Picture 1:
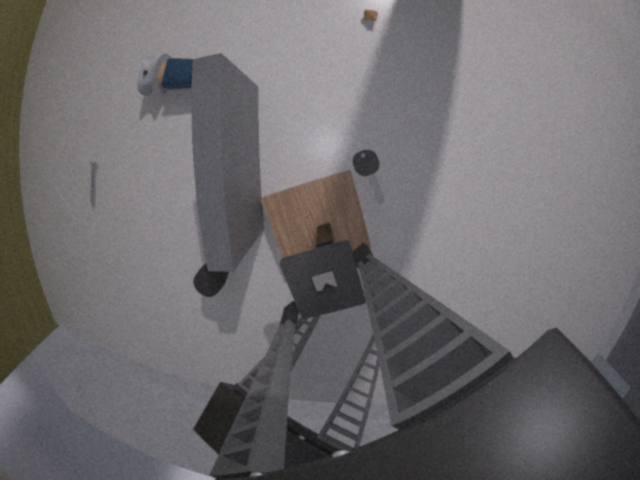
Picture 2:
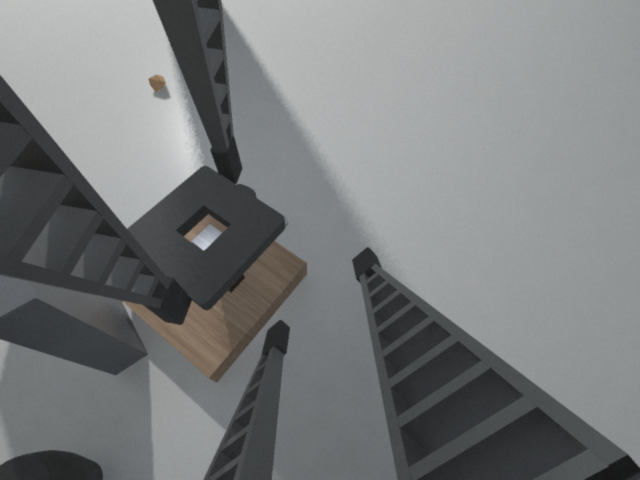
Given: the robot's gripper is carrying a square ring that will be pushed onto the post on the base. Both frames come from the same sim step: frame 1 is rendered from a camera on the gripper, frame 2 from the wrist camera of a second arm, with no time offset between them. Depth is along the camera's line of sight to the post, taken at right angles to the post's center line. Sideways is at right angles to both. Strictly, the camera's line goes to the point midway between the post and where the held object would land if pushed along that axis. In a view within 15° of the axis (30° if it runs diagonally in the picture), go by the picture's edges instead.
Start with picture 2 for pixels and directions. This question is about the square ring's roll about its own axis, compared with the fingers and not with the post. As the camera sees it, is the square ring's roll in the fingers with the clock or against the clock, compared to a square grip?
with the clock
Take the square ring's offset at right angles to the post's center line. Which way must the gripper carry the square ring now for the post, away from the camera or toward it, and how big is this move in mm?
Away from the camera, 12.7 mm.
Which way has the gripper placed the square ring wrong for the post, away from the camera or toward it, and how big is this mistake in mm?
Toward the camera, 12.7 mm.
